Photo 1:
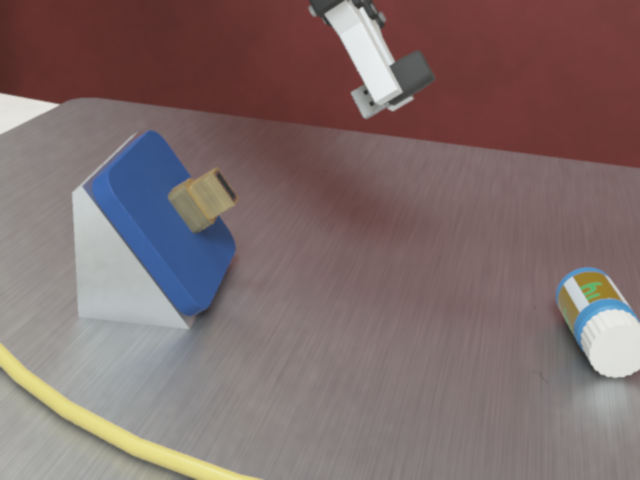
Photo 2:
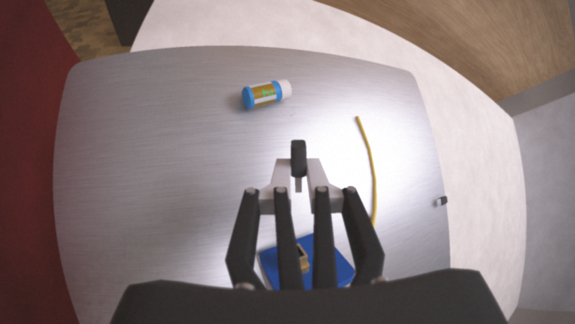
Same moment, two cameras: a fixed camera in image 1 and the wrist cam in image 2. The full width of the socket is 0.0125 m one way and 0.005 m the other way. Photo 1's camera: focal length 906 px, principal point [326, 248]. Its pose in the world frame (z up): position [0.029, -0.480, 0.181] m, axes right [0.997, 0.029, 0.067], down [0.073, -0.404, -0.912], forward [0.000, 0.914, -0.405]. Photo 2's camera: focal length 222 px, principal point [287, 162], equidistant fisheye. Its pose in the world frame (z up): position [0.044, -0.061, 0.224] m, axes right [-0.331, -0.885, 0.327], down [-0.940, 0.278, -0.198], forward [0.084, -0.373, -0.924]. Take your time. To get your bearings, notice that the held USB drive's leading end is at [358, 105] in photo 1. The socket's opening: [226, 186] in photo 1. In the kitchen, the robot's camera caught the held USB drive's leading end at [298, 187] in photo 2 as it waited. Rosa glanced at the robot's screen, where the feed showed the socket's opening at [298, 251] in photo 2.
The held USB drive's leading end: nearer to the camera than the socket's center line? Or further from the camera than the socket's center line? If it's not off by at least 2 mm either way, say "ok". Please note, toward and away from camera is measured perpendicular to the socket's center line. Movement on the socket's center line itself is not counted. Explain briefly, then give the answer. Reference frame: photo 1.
Photo 1: leading end at [358, 105], socket at [226, 186]
Photo 2: leading end at [298, 187], socket at [298, 251]
Let g be the gap along the axis, d the offset away from photo 1's camera, and s the offset downward in photo 1
s ≈ -0.2 mm
In photo 1 it looks 63.0 mm out along the axis: 0.94 g + 0.35 d = 63.0
In photo 2 it looks -1.0 mm across the axis (right is positive): -0.95 d - 0.3 s = -1.0
Solving: g = 66.6 mm, d = 1.1 mm
Answer: ok
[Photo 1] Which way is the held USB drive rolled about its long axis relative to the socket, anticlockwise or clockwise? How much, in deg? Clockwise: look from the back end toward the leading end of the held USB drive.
Clockwise, 25 degrees
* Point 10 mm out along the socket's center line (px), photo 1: [244, 174]
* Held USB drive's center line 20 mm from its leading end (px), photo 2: [298, 161]
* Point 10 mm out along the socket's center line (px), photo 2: [298, 243]
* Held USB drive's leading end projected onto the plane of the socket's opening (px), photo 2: [297, 251]
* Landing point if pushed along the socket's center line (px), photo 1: [226, 185]
